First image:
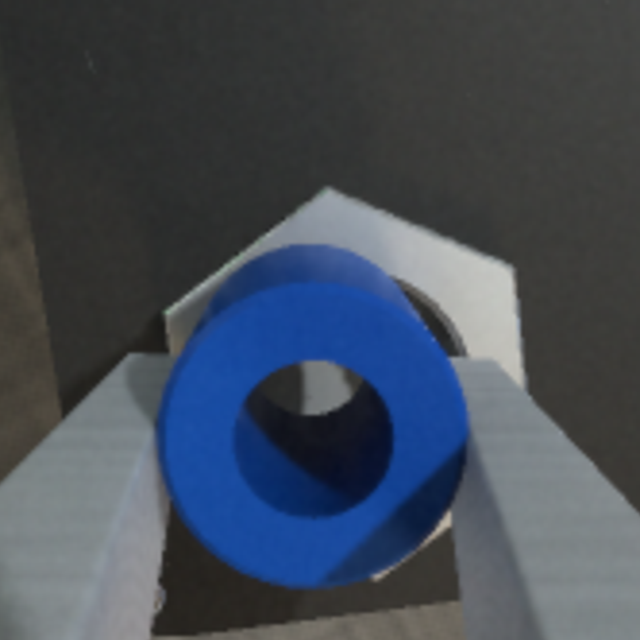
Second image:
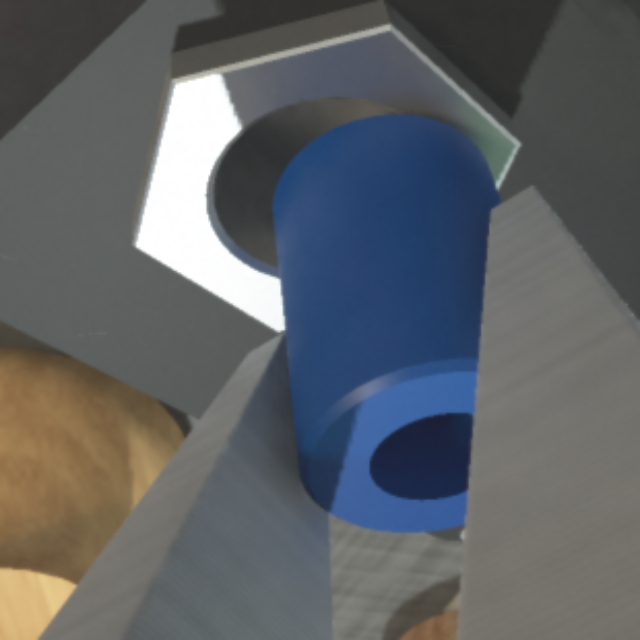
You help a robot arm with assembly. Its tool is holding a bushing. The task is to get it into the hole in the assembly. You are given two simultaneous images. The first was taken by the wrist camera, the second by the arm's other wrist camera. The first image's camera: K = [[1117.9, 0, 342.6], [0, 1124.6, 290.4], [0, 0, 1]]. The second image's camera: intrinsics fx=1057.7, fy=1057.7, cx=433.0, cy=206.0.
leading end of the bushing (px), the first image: (309, 357)
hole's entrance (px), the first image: (351, 390)
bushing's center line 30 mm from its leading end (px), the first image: (313, 437)
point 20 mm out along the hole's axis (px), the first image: (359, 446)
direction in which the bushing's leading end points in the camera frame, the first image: [-0.04, -0.13, 0.99]
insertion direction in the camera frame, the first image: [-0.03, -0.14, 0.99]
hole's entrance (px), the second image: (328, 196)
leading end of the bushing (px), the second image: (384, 204)
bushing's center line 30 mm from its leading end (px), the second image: (438, 450)
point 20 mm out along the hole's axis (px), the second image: (354, 344)
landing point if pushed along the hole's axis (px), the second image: (382, 196)
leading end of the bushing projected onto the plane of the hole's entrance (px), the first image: (309, 355)
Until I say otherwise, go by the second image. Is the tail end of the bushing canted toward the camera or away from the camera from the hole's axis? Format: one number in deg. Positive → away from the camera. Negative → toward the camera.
1
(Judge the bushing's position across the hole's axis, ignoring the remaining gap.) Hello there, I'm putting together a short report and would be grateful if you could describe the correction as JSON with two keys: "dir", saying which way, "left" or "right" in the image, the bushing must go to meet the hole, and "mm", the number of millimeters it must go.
{"dir": "left", "mm": 5.4}
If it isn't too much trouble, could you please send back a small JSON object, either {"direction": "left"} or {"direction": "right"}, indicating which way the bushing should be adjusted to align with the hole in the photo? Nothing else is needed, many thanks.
{"direction": "left"}
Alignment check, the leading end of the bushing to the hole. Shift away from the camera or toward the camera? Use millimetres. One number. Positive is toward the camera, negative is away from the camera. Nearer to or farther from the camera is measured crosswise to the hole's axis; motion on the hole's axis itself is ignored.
1.3
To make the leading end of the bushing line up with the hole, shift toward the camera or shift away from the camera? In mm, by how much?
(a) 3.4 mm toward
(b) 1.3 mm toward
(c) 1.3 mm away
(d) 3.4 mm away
b
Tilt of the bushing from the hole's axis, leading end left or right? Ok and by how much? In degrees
right, 1°
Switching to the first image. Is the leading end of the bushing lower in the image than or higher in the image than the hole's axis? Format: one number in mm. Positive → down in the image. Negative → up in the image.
-3.6
